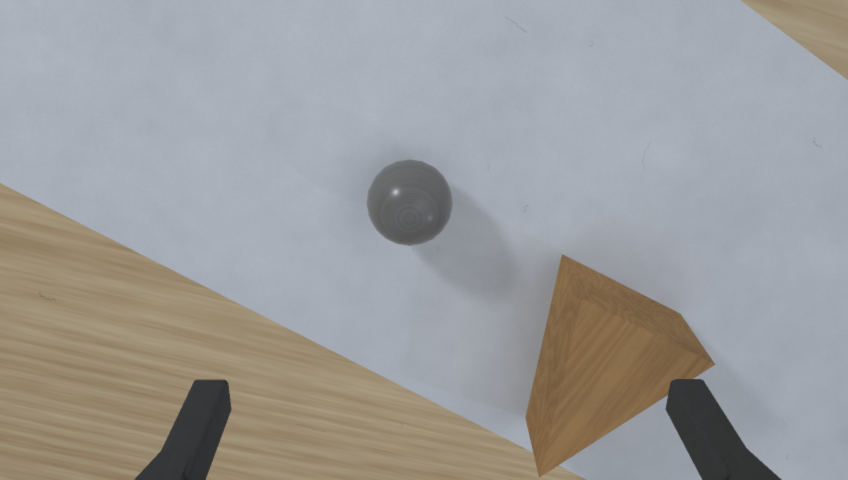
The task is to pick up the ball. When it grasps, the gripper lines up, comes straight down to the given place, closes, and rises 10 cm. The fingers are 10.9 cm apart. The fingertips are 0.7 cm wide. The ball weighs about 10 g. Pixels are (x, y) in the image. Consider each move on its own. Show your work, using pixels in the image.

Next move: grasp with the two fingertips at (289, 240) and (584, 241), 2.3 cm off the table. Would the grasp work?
Way in: clear.
The fingers overlap it by 0.6 cm from their tips.
They only catch its edge, so the first finger pushes it aside.
Answer: No

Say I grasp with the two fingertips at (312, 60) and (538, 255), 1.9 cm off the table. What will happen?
Way in: clear.
The fingers overlap it by 0.4 cm from their tips.
They only catch its edge, so the first finger pushes it aside.
Answer: A finger catches its edge, and pushes it aside.

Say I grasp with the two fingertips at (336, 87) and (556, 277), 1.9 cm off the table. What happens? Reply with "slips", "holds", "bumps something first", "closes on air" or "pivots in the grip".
Way in: a finger hits the triangular block at (577, 318).
Answer: bumps something first
